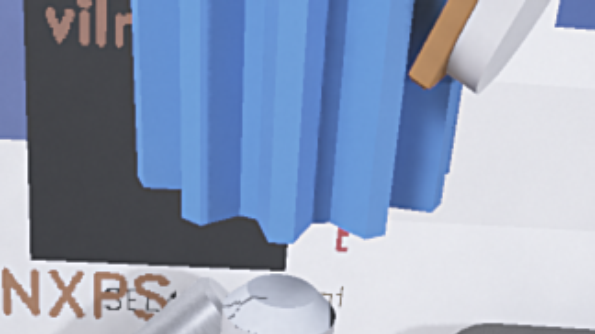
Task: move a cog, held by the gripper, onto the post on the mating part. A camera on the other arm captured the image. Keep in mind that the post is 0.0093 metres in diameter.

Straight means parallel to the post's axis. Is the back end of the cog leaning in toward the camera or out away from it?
toward
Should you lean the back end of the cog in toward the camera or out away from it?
away
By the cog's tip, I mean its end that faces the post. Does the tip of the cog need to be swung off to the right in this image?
No.
